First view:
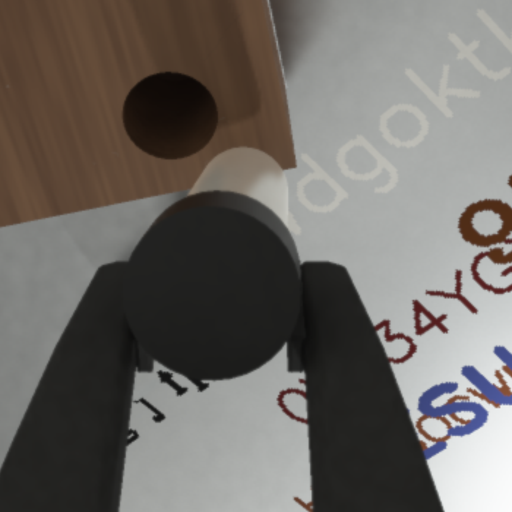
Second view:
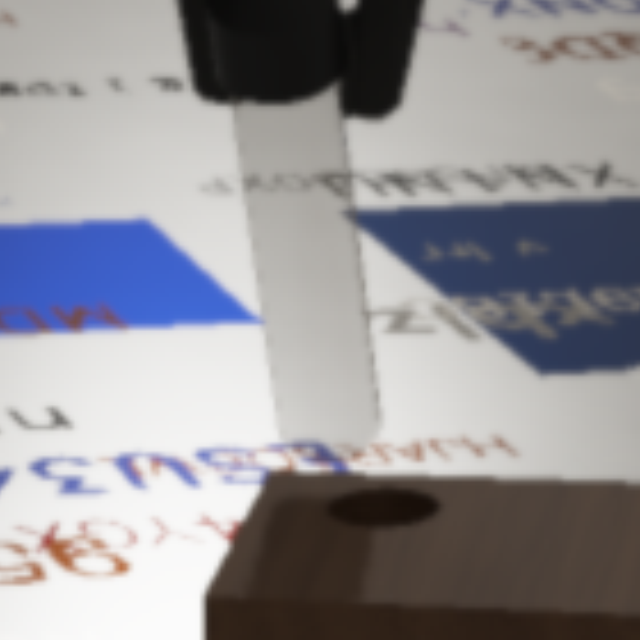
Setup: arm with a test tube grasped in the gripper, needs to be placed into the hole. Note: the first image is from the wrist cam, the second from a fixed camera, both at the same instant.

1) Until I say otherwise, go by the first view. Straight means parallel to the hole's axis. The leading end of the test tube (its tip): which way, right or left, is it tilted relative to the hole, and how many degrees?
Right, 4.2°

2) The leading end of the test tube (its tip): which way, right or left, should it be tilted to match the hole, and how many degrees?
Left, 4.2°

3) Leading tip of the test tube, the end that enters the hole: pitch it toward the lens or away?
Toward the lens

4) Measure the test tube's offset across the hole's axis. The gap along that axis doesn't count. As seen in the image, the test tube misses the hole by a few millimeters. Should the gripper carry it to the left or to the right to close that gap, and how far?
To the left, 11.6 mm

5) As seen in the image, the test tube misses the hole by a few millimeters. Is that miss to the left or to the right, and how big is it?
To the right, 11.6 mm

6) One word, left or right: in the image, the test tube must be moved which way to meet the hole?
left

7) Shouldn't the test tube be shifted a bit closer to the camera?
Yes

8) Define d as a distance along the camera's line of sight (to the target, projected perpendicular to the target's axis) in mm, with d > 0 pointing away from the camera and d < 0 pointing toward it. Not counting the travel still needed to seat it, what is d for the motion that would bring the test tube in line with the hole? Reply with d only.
-10.0
